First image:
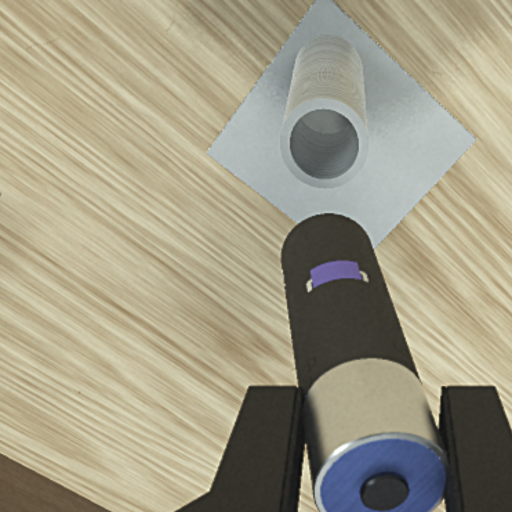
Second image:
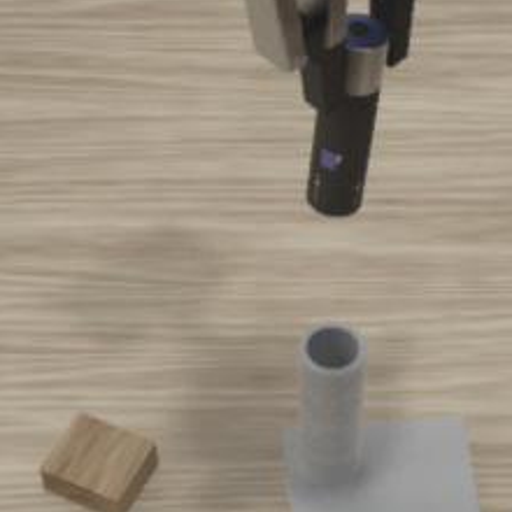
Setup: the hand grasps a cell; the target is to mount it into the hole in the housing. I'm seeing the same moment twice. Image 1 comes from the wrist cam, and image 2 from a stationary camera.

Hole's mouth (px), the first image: (324, 145)
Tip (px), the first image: (326, 256)
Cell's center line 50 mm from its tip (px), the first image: (365, 415)
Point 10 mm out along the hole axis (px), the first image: (323, 157)
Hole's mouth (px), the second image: (332, 347)
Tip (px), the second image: (333, 199)
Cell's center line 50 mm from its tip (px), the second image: (352, 72)
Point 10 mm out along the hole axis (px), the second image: (333, 330)
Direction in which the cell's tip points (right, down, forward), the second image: [-0.17, 0.61, 0.77]
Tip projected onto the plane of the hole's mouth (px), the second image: (330, 339)
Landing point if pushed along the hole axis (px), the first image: (331, 132)
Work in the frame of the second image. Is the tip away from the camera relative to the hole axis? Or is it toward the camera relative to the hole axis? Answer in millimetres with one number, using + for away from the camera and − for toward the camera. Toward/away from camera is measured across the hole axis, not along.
4
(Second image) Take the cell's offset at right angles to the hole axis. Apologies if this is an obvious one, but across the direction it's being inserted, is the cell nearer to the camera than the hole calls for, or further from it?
further
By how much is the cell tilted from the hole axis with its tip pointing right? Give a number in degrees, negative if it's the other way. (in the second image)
-5
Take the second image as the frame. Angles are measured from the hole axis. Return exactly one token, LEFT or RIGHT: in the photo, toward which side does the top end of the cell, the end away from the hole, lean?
RIGHT
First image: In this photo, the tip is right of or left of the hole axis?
Right
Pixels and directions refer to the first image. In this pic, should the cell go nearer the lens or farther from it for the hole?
Farther
